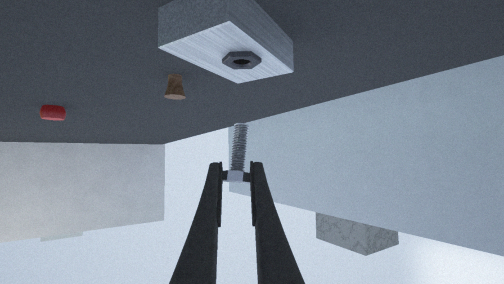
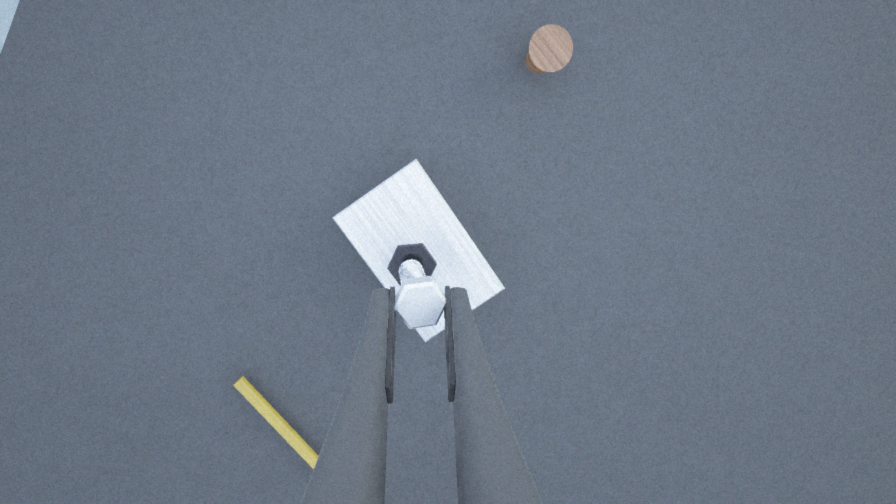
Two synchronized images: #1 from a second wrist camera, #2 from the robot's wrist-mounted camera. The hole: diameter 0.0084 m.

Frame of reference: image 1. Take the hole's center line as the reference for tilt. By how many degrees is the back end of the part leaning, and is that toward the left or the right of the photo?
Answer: 7°, toward the left.
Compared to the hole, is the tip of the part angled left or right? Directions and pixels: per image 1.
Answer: Right.
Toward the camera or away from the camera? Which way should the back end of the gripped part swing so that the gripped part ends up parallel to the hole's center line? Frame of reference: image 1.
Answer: away
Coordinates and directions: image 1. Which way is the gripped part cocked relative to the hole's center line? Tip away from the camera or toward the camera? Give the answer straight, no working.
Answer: away
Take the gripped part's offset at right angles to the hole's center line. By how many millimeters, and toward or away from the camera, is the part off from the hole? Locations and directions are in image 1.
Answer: 5.1 mm away from the camera.
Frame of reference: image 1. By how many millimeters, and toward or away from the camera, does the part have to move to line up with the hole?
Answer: 5.1 mm toward the camera.
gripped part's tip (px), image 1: (241, 124)
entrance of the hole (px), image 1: (241, 63)
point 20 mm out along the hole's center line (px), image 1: (242, 103)
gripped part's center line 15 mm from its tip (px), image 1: (238, 154)
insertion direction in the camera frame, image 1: [-0.01, -1.00, 0.07]
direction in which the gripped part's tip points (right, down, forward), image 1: [0.10, -0.98, 0.17]
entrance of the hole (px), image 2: (412, 266)
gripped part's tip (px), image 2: (410, 271)
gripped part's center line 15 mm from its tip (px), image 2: (415, 287)
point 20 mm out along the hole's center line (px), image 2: (411, 279)
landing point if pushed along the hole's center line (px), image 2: (412, 253)
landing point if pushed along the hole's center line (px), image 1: (241, 67)
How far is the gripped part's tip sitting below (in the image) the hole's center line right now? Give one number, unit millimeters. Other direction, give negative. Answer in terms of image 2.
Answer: -5.1
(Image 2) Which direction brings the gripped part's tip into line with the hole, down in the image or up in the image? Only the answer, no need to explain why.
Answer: down
